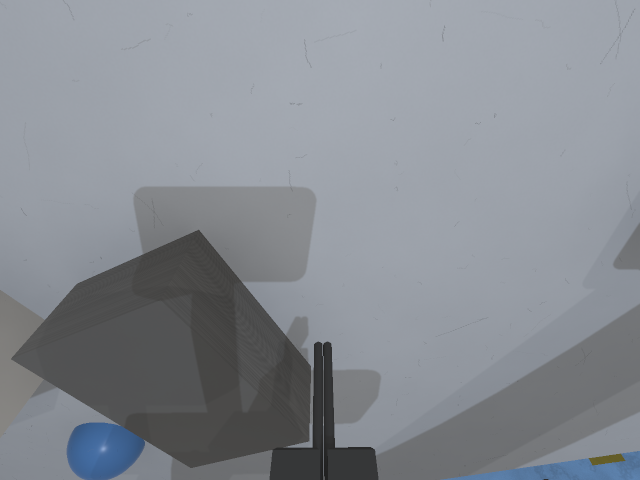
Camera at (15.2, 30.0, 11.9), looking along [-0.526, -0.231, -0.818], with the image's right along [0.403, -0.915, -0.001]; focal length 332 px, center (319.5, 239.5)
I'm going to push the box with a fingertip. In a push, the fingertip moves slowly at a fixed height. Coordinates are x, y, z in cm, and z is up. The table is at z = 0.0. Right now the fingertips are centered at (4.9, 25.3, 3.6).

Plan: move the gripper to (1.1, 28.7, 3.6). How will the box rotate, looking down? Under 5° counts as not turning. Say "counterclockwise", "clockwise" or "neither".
neither
